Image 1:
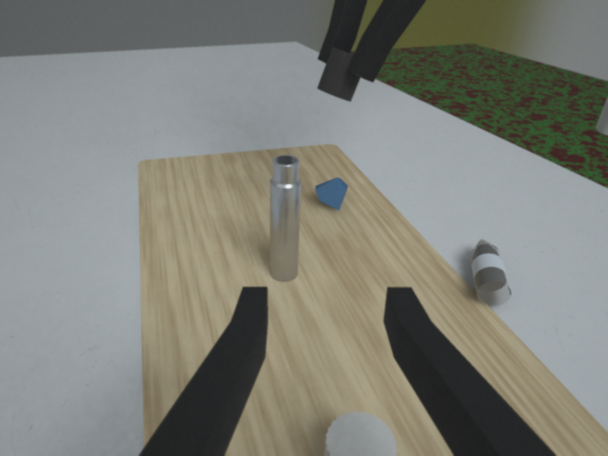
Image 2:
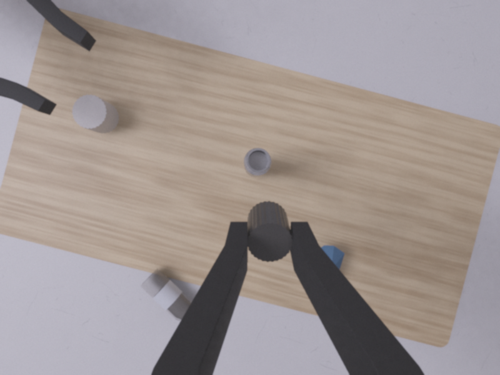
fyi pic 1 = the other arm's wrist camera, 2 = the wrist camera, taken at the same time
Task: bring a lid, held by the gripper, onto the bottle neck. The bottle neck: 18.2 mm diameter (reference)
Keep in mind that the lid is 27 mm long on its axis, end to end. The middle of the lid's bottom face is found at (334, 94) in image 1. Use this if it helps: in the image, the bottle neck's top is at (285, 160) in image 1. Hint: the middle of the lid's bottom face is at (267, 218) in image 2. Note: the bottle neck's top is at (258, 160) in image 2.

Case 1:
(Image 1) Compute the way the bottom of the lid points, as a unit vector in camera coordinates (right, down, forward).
[-0.35, 0.87, 0.34]

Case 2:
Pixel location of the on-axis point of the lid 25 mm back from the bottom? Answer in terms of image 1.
(348, 57)

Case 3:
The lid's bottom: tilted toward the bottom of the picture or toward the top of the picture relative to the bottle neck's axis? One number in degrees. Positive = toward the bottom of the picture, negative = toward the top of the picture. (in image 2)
-21.5

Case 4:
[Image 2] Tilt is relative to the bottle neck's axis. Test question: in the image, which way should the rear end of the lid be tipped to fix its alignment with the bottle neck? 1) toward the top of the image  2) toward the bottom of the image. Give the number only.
1

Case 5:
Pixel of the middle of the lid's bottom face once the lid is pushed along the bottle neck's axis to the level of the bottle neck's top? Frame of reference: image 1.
(330, 147)

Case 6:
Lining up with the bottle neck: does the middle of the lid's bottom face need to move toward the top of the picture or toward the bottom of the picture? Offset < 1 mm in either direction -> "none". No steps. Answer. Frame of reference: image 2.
up

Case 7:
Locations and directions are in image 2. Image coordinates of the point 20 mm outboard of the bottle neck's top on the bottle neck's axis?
(259, 158)

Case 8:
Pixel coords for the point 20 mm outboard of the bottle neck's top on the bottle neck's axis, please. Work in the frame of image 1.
(286, 131)

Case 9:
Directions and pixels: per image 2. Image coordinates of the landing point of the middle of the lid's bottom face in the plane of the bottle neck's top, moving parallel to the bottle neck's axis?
(264, 213)

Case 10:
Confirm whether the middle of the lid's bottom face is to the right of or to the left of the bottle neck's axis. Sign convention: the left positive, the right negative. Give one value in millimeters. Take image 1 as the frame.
-30.1

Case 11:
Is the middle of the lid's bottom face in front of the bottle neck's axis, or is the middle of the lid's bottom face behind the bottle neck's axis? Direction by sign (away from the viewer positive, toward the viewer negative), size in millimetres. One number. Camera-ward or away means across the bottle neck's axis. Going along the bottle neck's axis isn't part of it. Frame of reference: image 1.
25.0

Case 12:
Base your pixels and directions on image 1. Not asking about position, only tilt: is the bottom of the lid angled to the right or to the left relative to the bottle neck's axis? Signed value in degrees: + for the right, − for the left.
-18.1
